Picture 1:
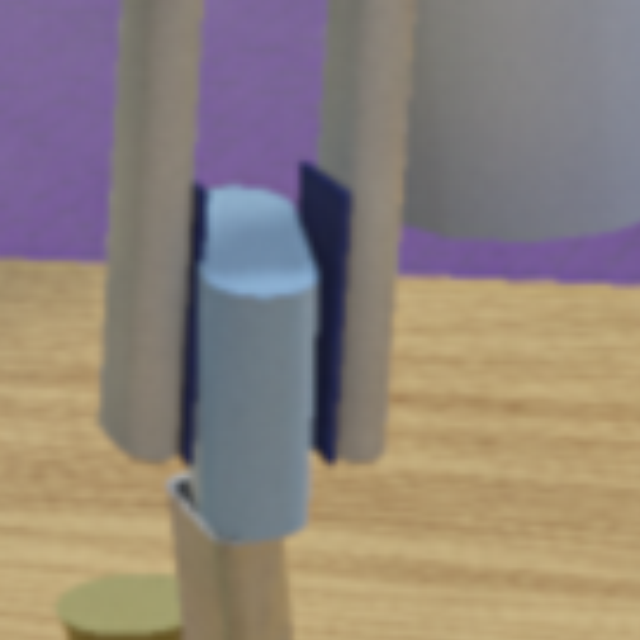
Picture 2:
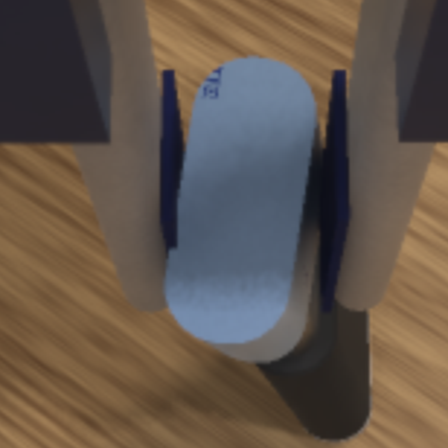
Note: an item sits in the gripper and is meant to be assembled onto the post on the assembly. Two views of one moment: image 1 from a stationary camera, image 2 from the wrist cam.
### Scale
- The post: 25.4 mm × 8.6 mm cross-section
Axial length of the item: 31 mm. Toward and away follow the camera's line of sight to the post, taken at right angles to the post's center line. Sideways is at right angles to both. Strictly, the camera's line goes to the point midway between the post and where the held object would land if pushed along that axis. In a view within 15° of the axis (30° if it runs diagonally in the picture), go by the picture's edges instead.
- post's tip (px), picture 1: x=223, y=506
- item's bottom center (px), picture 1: x=243, y=480
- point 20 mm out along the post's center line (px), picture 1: x=207, y=347
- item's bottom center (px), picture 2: x=266, y=245
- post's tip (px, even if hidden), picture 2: x=262, y=220
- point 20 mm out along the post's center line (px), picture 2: x=234, y=165
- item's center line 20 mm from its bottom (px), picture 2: x=251, y=218
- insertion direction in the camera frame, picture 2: [0.15, 0.27, 0.95]
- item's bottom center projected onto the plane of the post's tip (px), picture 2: x=272, y=256
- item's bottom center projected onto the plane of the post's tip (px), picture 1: x=247, y=518
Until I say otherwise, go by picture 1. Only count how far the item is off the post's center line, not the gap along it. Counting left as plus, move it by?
2.6 mm
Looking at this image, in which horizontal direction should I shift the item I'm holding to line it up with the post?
To the left.
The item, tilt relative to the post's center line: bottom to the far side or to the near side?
far side
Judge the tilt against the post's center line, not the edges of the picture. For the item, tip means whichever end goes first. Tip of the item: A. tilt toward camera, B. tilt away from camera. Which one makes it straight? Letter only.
A
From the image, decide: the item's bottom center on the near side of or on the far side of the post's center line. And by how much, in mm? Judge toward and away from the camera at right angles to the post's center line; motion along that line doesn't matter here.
4.5 mm to the near side
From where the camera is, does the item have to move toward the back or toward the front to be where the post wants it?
back
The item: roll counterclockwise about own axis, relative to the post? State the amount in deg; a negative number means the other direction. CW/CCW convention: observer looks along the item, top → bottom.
-10
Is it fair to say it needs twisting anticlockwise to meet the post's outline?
Yes
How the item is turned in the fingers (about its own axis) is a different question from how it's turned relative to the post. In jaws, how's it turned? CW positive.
+9°
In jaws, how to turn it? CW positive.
-9°
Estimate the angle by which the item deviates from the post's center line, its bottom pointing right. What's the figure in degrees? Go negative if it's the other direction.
-6
